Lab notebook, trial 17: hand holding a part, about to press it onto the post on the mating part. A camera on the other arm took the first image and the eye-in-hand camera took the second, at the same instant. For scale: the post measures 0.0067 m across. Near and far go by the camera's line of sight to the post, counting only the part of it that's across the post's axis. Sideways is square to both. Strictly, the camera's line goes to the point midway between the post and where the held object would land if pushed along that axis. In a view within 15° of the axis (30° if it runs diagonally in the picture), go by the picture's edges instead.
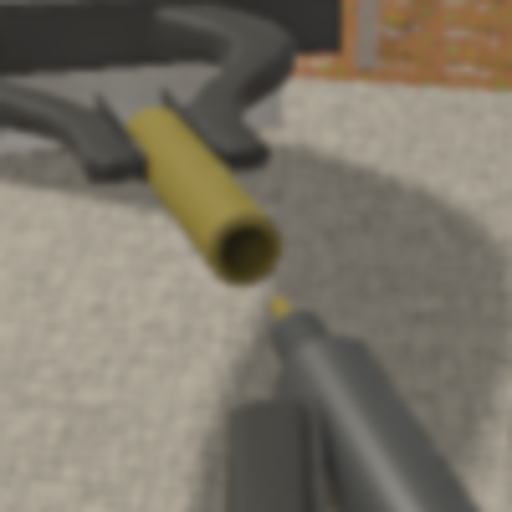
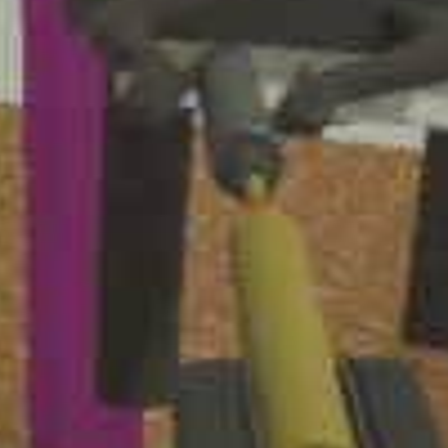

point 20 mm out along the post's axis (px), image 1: [230, 225]

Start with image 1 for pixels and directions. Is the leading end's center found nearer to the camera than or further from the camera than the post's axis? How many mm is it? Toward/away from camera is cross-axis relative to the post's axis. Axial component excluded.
further, 1 mm
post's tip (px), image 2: [256, 200]

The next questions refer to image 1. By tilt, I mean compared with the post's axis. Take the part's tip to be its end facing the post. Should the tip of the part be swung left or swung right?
It should be swung left.

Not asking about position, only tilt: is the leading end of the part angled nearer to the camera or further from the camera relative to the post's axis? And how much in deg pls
nearer, 5.8°

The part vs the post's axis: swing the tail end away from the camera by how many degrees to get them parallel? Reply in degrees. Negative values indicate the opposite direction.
-5.8
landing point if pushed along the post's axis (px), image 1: [280, 309]
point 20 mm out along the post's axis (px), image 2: [271, 254]
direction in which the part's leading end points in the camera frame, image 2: [-0.04, -0.56, 0.83]
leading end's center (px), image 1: [245, 251]
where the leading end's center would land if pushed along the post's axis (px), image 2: [254, 205]
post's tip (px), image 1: [278, 303]
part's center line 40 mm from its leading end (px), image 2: [301, 428]
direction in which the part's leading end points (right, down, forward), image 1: [0.32, 0.42, -0.85]
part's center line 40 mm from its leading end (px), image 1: [168, 155]
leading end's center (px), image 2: [263, 243]
